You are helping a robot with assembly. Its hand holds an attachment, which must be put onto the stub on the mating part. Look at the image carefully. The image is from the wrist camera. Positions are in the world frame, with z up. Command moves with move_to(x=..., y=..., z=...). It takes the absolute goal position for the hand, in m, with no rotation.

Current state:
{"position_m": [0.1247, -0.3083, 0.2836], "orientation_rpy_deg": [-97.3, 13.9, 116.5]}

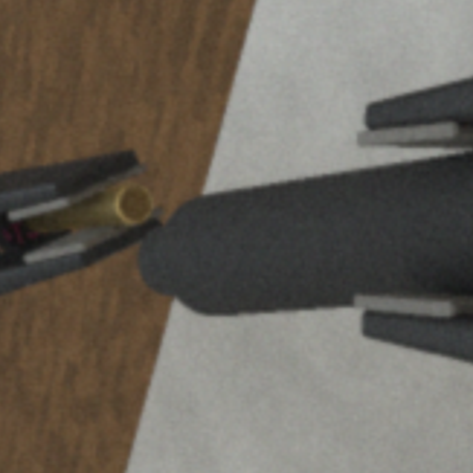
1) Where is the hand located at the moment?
[0.1247, -0.3083, 0.2836]
